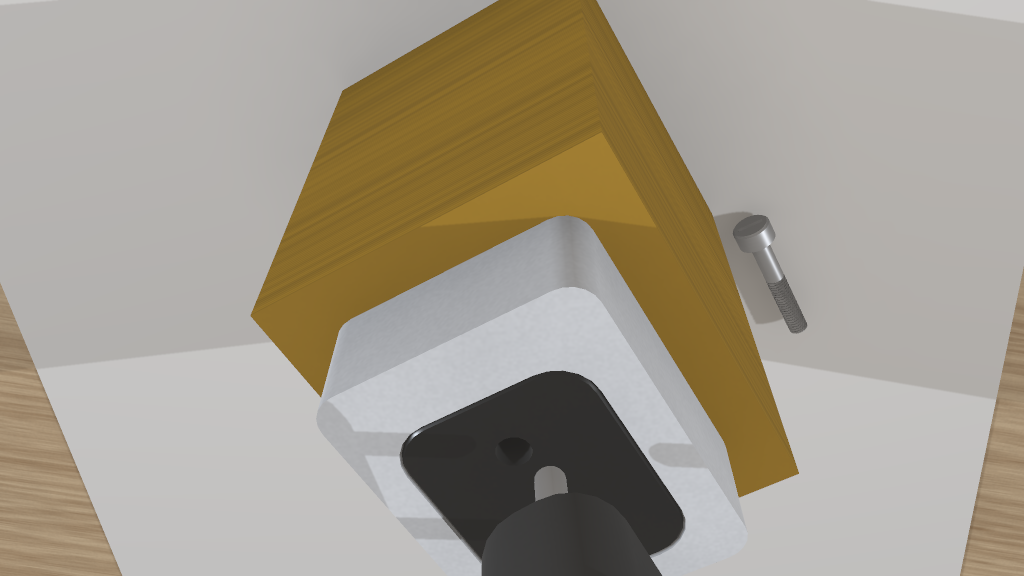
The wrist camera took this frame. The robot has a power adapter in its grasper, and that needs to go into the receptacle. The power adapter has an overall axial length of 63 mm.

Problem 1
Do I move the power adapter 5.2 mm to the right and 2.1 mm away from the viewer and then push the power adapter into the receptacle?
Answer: No. That move goes the wrong way. Swing the power adapter's back end 2.1° to the left and 12.9° away from the viewer, pivoting on its tip. Shift the power adapter 5.2 mm to the left and 2.1 mm away from the viewer. Then guide it straight in.
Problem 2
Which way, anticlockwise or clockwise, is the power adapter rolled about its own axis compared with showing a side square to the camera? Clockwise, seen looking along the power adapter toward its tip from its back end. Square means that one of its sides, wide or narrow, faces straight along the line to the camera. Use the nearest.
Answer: Anticlockwise
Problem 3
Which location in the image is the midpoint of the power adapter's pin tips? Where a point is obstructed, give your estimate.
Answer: (584, 529)
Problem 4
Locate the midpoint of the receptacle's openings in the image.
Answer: (546, 493)
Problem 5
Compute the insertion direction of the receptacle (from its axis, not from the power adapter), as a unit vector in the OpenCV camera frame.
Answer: [0.00, -0.53, 0.85]
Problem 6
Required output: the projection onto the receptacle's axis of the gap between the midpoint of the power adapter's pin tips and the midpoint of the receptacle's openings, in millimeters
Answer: 9.7 mm
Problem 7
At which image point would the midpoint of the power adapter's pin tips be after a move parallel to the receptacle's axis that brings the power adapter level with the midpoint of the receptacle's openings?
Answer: (580, 481)
